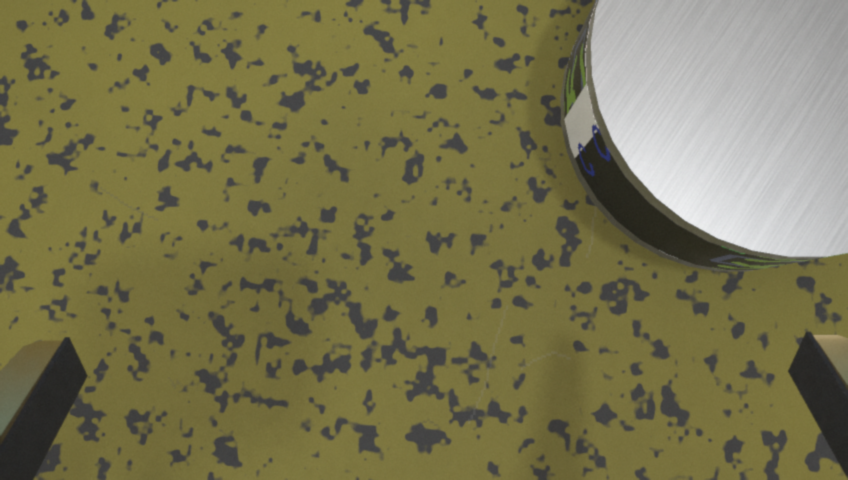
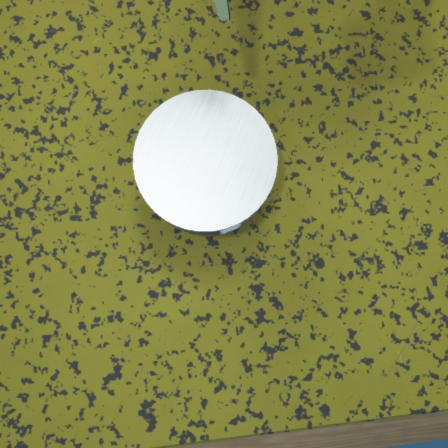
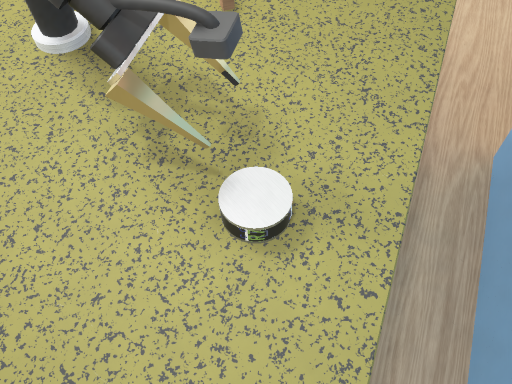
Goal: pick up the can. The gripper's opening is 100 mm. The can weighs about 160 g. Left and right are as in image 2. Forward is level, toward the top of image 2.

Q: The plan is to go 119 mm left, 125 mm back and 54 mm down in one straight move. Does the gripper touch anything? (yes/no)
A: yes
